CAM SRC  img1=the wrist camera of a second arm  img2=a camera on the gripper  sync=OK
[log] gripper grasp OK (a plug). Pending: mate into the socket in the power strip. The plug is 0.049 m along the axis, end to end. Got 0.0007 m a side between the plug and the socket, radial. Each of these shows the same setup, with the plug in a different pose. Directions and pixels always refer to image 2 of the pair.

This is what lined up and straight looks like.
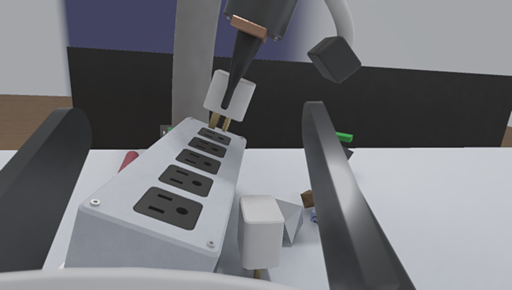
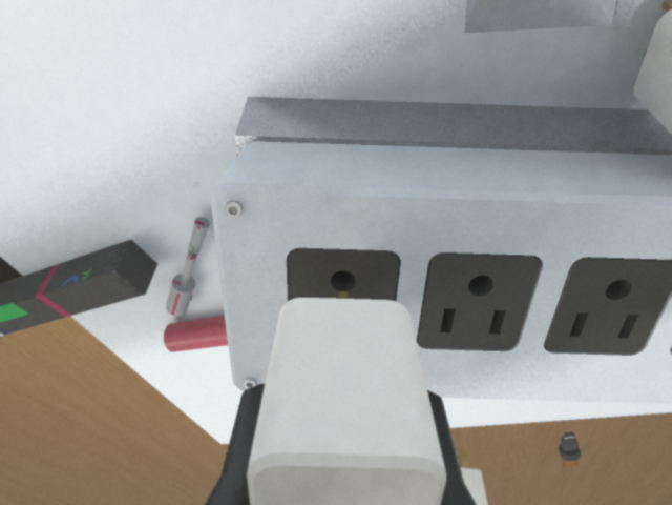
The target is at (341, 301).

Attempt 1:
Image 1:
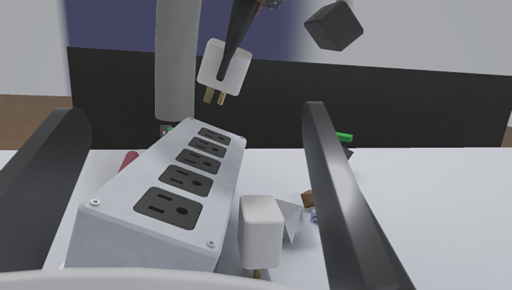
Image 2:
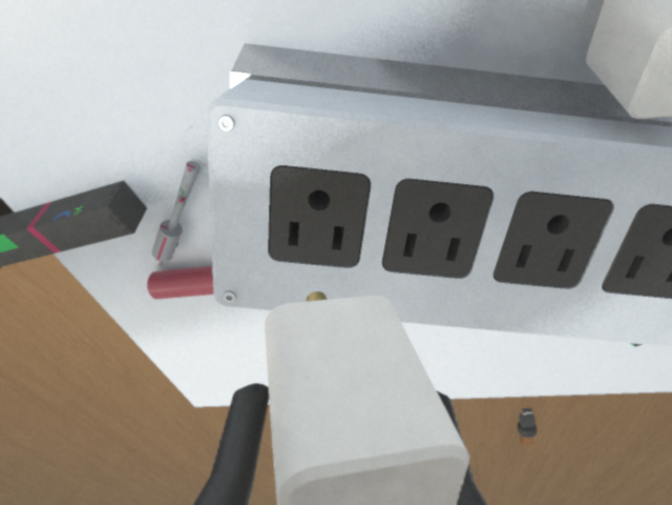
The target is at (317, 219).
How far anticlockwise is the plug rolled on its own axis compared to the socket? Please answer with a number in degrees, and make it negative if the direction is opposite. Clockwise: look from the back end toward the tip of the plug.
4
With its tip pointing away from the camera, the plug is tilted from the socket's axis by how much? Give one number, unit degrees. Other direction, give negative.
0
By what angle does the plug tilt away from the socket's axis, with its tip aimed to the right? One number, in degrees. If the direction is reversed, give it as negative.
-12
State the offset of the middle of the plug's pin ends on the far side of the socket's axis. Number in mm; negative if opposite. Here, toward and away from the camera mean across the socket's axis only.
11.5
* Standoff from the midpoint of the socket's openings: 29.7 mm

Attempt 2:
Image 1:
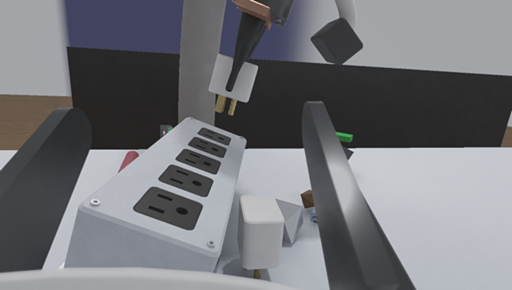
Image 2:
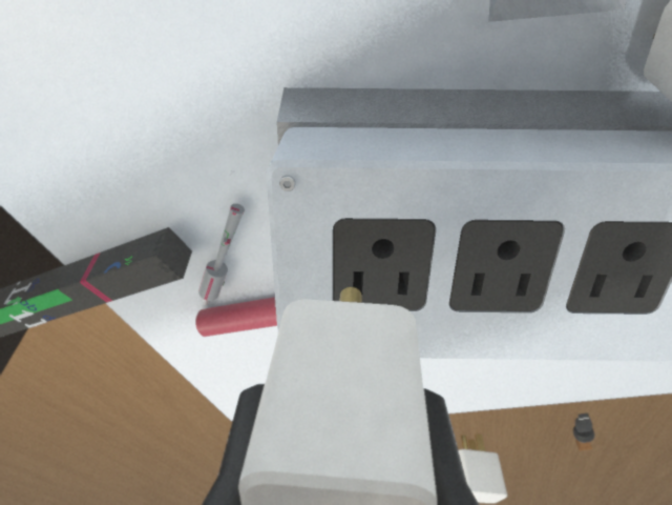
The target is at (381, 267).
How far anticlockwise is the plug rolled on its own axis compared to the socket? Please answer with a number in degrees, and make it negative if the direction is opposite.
-1
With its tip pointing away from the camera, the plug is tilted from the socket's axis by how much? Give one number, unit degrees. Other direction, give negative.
-4
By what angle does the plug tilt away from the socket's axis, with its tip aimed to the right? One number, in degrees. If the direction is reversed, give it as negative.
4
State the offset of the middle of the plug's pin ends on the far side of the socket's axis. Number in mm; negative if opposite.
-1.2
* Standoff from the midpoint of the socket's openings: 21.2 mm

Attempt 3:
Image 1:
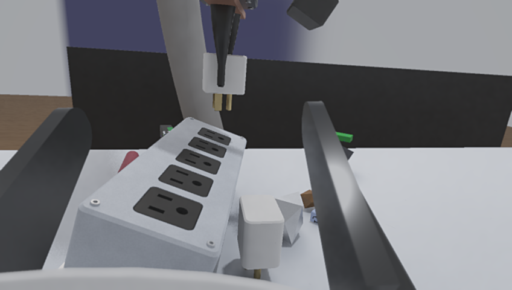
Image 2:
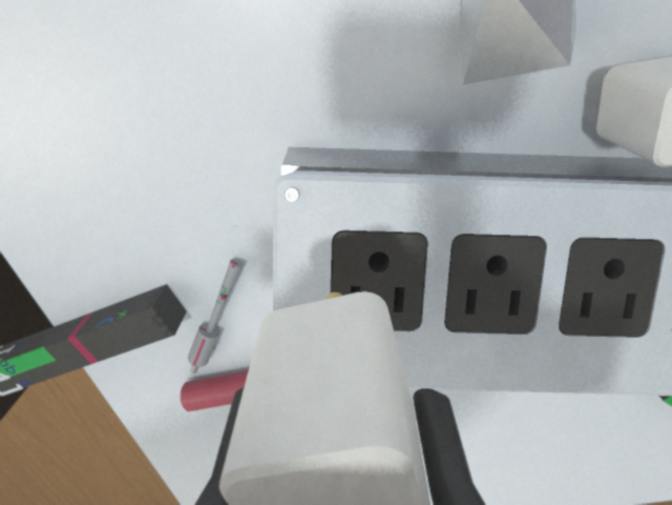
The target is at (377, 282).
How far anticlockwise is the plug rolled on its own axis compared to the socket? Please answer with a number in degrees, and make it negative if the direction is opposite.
17
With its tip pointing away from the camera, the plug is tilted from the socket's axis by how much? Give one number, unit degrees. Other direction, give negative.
-16
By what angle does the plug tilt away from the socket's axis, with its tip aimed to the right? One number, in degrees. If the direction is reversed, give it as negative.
4
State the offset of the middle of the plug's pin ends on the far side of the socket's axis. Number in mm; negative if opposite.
0.1
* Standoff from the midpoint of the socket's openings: 23.1 mm

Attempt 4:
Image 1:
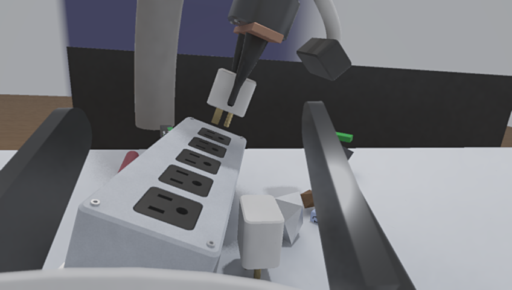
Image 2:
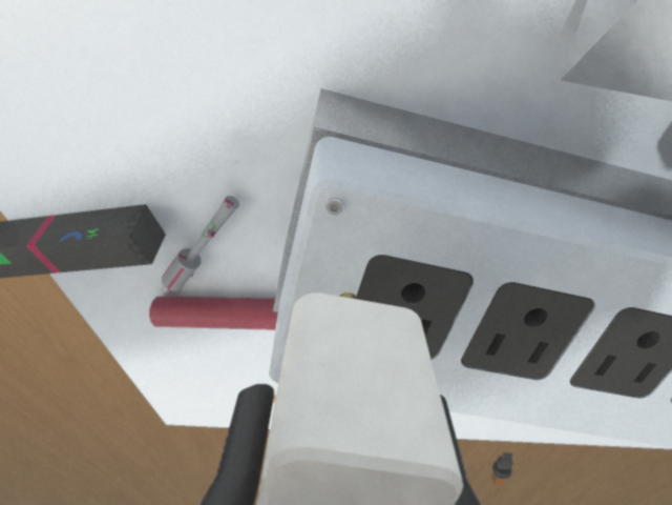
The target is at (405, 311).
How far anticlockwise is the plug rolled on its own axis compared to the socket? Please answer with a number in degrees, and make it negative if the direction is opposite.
2
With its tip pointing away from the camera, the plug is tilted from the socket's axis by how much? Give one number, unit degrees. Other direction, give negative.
1
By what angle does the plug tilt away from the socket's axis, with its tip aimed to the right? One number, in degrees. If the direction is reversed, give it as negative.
2
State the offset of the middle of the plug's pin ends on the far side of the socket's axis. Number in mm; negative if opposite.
-6.6
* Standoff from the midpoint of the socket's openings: 7.7 mm
